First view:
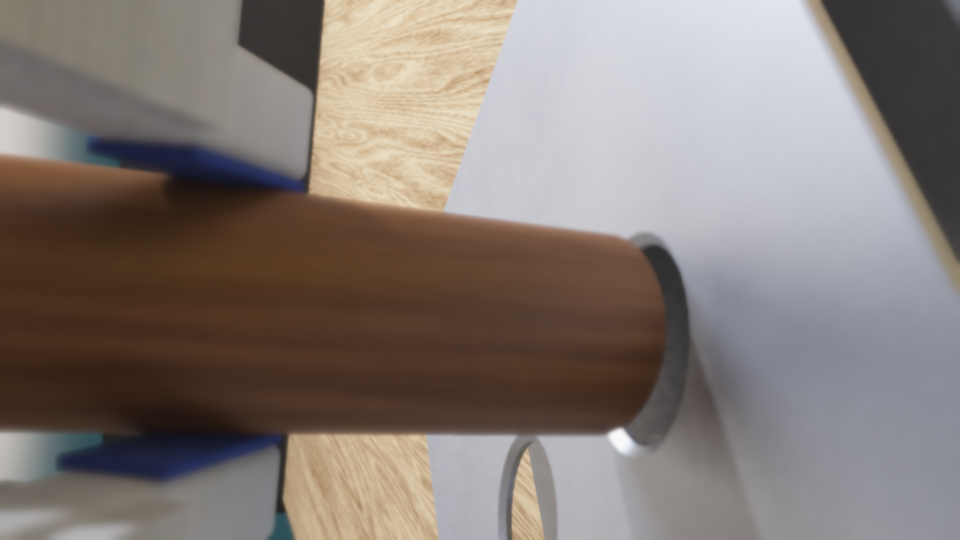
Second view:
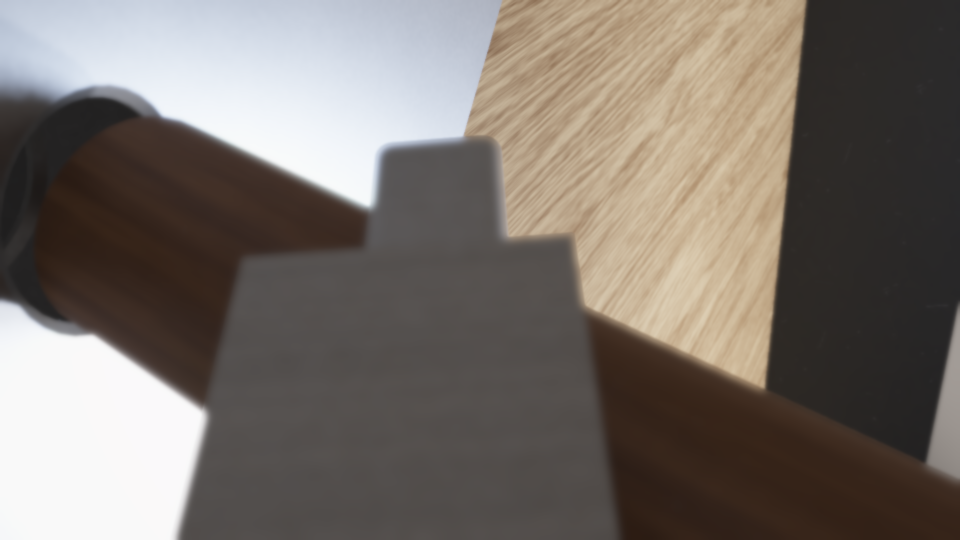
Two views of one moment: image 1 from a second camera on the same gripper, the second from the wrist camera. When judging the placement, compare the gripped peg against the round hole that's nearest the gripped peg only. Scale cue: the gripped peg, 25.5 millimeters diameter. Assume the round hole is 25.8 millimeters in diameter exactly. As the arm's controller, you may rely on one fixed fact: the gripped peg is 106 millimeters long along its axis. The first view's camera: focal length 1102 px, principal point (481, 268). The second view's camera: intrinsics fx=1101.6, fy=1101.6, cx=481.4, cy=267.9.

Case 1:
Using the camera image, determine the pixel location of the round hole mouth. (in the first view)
(636, 344)

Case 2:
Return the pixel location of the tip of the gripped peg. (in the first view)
(597, 334)

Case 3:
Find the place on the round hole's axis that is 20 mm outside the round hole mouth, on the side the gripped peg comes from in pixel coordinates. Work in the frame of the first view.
(486, 336)

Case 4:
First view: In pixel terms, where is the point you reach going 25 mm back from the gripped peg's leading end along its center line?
(425, 322)

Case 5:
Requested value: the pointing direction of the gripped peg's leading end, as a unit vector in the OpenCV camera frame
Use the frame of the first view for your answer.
[0.84, 0.09, 0.54]

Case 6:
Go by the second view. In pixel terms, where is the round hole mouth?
(100, 212)

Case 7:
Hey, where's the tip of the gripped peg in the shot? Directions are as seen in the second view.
(142, 226)

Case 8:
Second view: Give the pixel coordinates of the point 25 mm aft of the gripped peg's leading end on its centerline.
(289, 311)

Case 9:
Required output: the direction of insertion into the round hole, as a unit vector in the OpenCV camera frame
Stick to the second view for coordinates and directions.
[-0.90, -0.18, 0.40]

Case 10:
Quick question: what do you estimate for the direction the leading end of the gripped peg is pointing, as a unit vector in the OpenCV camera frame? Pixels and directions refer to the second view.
[-0.75, -0.35, 0.56]

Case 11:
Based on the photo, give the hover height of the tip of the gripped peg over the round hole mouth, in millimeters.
5.4 mm

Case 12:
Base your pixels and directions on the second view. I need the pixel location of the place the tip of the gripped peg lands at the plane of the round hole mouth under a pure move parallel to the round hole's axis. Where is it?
(104, 218)

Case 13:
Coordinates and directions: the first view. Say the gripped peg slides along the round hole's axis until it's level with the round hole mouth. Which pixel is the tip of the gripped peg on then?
(636, 336)

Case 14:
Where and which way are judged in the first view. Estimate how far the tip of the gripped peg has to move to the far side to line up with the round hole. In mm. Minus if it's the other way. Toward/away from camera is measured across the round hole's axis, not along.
-0.2

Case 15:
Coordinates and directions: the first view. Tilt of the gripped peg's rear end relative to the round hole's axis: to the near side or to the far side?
near side

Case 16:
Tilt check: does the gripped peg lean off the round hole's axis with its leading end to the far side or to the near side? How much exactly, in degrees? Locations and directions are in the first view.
far side, 16°

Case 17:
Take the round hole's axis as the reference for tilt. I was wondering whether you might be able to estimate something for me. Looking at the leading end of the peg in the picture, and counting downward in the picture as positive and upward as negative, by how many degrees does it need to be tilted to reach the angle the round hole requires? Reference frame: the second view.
+12°

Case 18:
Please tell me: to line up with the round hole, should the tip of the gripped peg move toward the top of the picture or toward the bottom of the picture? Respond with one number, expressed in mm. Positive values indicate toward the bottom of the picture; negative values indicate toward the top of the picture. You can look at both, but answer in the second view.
-0.6

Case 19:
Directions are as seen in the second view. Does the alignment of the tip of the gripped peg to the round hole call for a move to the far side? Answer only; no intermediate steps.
no

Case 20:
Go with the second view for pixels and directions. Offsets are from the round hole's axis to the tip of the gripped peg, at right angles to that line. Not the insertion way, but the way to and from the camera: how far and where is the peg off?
0.9 mm too far from the camera

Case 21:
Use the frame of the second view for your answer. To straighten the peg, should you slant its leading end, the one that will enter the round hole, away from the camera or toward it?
toward
